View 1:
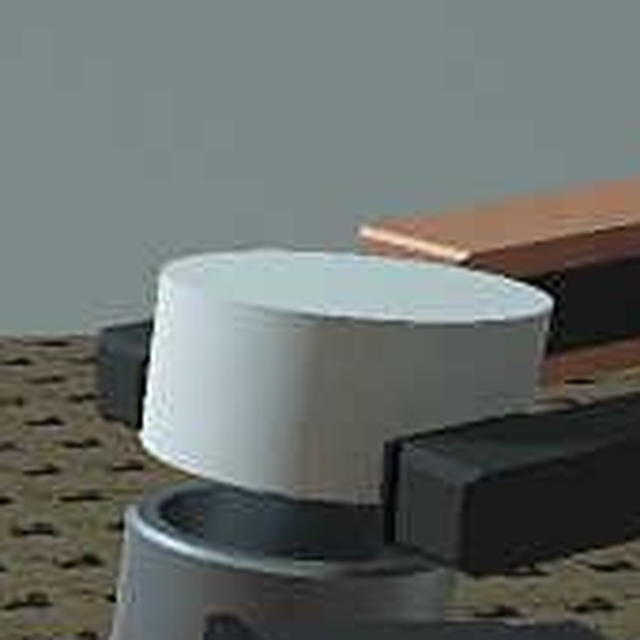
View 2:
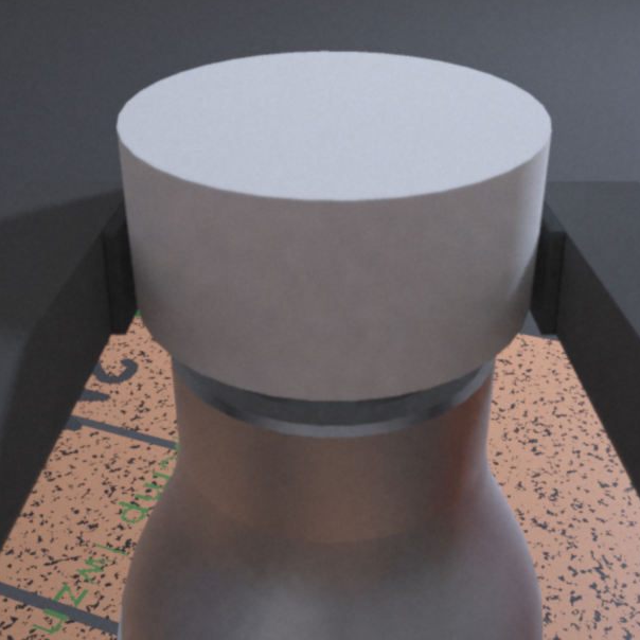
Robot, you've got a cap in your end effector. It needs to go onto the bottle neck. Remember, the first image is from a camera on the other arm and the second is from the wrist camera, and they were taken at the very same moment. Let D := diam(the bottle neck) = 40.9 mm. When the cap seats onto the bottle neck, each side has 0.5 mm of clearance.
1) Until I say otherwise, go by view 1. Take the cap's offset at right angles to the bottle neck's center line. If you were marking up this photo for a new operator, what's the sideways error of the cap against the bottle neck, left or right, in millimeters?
Right, 2.7 mm
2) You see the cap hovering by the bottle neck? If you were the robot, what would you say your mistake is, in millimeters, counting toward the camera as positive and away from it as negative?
-2.3 mm
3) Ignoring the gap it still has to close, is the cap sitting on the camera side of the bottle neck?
No
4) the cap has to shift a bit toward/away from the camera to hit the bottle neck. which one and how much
toward, 2.3 mm
